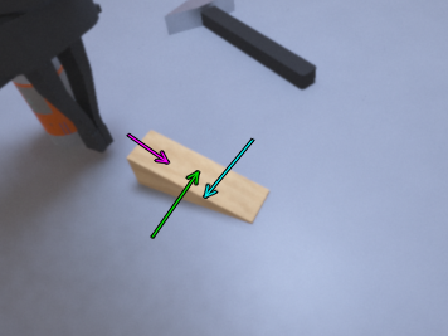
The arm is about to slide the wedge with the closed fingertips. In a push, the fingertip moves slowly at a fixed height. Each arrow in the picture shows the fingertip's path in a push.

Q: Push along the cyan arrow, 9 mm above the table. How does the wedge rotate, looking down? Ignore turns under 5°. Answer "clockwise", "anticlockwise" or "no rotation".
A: clockwise
